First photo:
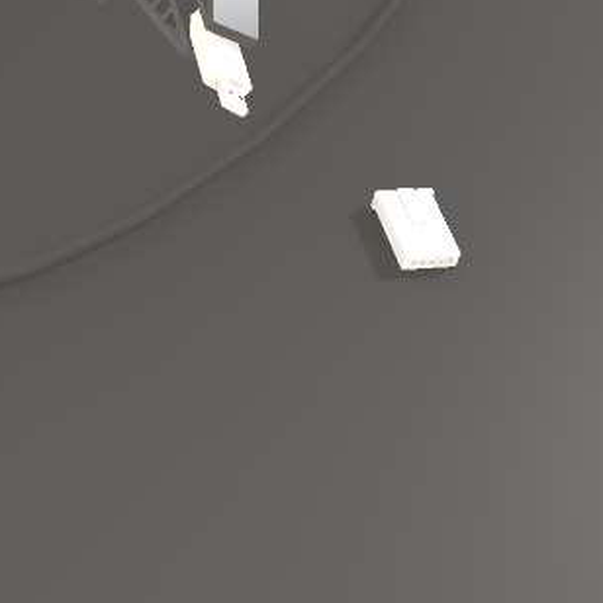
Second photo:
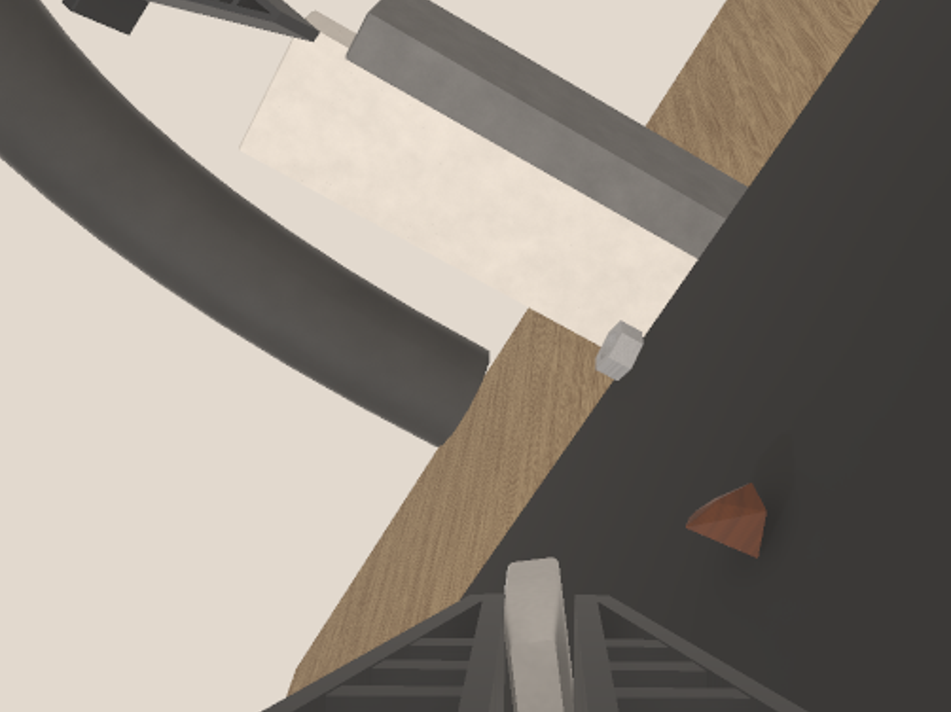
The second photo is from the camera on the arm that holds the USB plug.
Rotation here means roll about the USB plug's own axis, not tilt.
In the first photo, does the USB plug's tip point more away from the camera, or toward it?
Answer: toward

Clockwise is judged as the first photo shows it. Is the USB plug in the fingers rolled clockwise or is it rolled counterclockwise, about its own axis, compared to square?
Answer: clockwise

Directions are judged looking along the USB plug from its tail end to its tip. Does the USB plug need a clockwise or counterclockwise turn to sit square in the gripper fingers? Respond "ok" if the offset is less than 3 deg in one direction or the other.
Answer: clockwise

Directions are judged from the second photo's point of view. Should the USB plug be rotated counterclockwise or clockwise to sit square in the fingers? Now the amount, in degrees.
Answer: clockwise, 8 deg

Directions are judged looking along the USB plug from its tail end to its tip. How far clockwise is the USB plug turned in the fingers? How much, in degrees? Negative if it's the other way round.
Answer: -8
